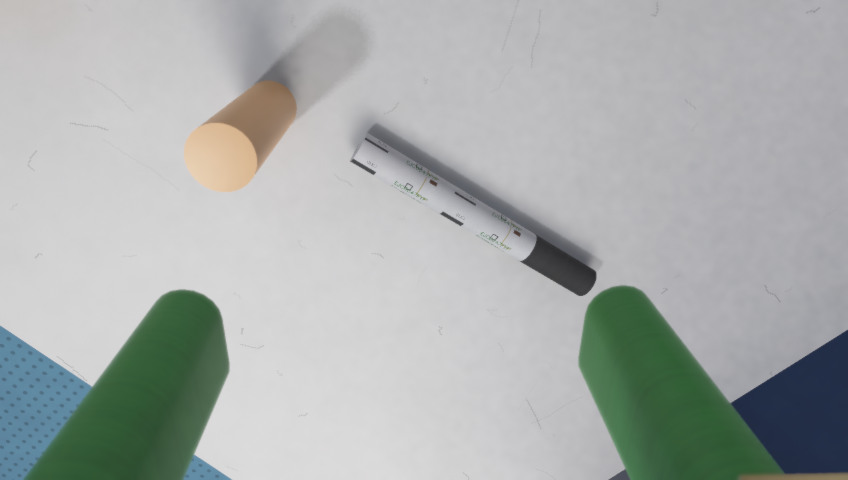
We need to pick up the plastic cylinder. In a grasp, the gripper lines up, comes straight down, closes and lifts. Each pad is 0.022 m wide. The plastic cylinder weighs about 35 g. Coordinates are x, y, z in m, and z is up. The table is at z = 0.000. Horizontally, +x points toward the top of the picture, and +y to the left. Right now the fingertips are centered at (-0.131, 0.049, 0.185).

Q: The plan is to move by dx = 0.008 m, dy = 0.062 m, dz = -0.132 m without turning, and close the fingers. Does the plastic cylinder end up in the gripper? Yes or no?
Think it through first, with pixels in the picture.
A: Open fingertips: (154, 126) and (326, 126)
Their height above the table: 0.053 m
Way in: clear.
The fingers overlap it by 0.030 m from their tips.
Width at the pads: 0.023 m
Once gripped, the pads press on it head-on.
Weight: about 35 g
Center of mass: (249, 128), 0.004 m horizontally from the middle of where it's gripped
The pads can hold that.
Answer: Yes
